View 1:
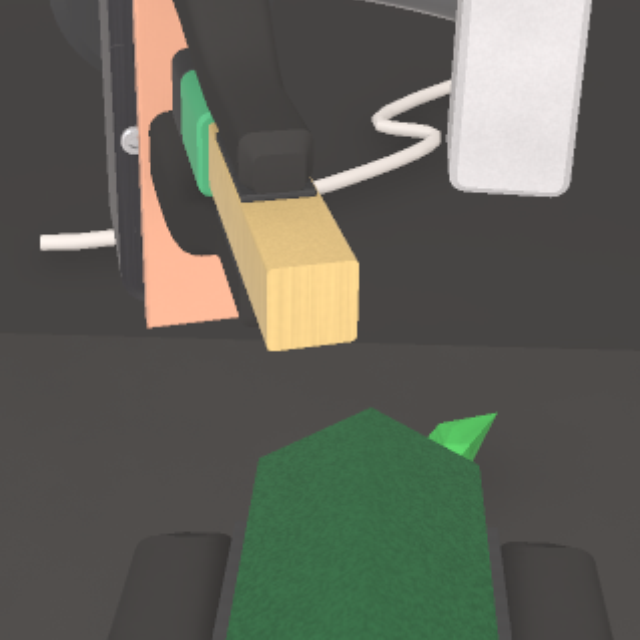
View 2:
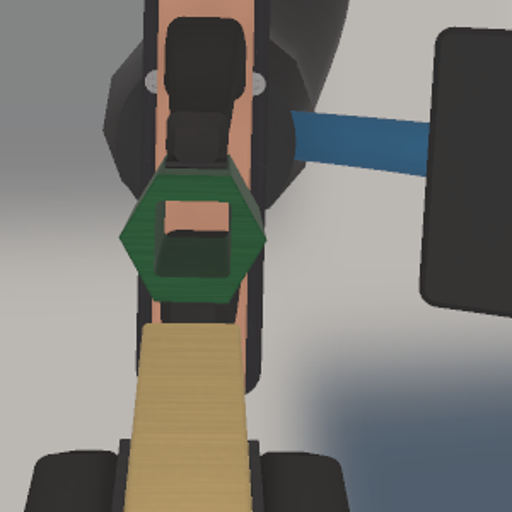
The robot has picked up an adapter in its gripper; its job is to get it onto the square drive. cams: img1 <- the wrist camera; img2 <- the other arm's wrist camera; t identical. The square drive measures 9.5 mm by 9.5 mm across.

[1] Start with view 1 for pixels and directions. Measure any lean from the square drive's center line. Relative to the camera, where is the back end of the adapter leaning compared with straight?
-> Toward the camera
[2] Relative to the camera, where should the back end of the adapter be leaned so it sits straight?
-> Away from the camera
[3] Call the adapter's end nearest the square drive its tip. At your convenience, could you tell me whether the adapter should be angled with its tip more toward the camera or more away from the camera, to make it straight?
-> Toward
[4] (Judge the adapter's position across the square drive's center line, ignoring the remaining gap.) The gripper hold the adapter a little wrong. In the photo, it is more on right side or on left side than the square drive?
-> Left side
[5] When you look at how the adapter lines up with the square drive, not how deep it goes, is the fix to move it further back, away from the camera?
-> Yes
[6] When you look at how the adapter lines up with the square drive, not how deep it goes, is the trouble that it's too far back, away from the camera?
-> No
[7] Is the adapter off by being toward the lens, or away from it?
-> Toward the lens, 1 mm.
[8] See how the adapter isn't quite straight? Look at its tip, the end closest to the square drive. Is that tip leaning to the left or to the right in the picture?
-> Right
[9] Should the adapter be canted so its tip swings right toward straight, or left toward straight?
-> Left
